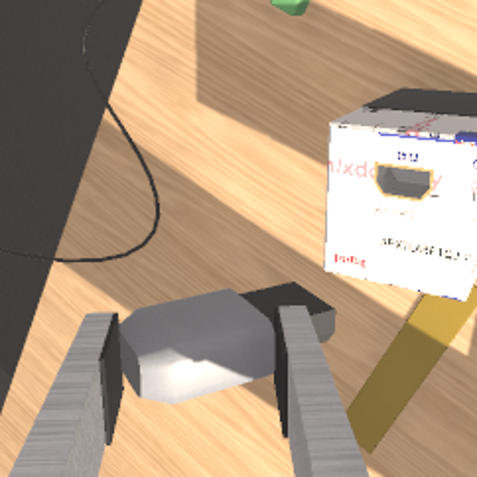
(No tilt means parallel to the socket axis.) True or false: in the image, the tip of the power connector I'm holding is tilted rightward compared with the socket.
True

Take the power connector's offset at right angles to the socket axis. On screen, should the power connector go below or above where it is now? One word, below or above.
above

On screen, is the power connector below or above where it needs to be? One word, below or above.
below
